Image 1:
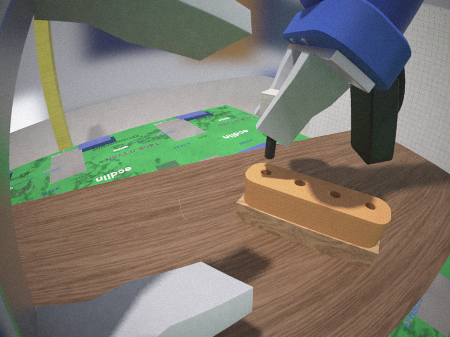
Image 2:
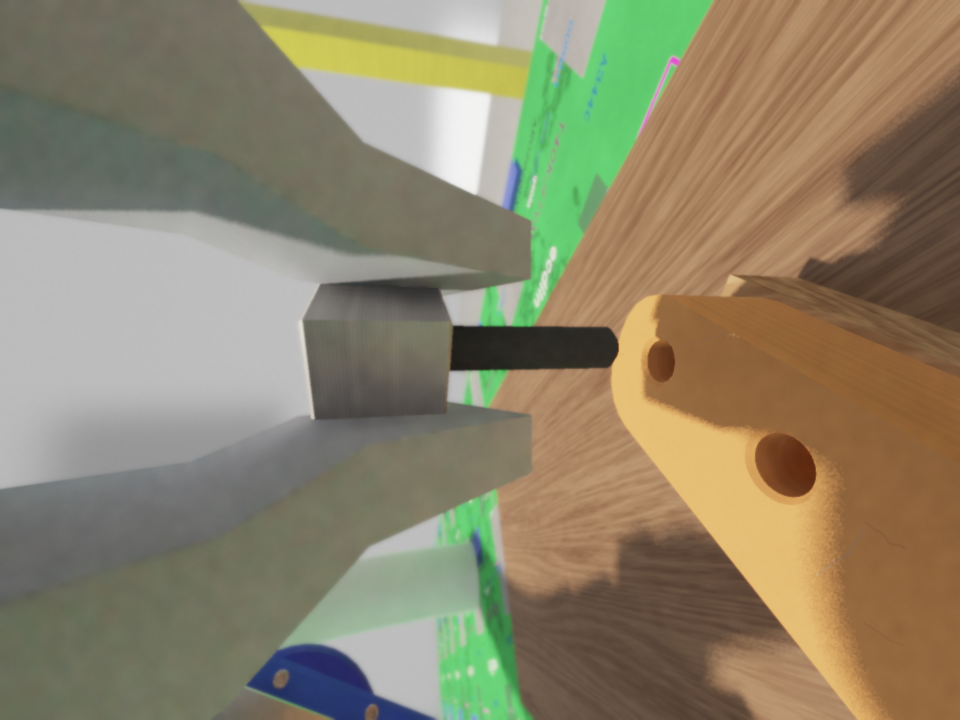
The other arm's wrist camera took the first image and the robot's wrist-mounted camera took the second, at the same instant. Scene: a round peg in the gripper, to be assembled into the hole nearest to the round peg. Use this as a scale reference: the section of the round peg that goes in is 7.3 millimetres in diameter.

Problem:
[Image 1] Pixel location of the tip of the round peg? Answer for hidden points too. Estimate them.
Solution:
[269, 157]
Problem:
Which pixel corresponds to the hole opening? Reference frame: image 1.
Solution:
[266, 171]
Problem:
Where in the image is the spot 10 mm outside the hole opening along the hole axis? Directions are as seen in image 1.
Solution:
[267, 159]
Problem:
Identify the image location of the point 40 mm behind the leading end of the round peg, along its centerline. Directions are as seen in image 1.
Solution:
[275, 104]
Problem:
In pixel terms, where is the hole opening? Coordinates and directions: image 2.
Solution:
[656, 361]
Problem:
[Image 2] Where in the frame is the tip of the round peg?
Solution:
[611, 347]
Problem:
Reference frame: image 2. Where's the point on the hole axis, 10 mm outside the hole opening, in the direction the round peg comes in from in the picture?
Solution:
[607, 362]
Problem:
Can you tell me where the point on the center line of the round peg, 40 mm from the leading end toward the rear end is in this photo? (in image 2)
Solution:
[374, 348]
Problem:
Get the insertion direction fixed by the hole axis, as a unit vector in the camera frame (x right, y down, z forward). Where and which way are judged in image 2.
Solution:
[0.98, -0.01, 0.21]
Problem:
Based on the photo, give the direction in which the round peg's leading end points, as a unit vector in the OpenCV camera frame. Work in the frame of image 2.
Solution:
[0.97, -0.01, 0.24]
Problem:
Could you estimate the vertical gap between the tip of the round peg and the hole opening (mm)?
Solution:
10.1 mm
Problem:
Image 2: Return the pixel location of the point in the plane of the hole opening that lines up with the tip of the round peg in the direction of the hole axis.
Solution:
[661, 347]
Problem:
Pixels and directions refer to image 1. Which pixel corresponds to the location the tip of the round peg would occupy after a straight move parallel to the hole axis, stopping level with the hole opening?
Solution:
[267, 169]
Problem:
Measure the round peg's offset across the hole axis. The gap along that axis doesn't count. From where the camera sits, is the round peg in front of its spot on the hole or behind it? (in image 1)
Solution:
behind
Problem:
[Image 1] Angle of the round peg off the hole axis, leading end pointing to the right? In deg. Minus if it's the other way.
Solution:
-2
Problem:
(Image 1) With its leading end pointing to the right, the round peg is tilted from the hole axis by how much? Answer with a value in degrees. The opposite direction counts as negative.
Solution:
-2
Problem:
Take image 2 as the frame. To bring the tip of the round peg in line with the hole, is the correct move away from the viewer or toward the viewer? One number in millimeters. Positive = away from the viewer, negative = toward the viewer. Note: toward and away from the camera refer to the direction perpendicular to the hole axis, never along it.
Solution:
+1.3
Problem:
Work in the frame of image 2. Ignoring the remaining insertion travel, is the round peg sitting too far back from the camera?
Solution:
No.
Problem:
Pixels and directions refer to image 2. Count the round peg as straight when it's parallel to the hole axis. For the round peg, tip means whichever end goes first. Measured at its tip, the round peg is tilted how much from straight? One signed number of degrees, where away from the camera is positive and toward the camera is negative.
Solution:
+2°
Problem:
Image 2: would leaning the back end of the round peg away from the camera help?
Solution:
yes
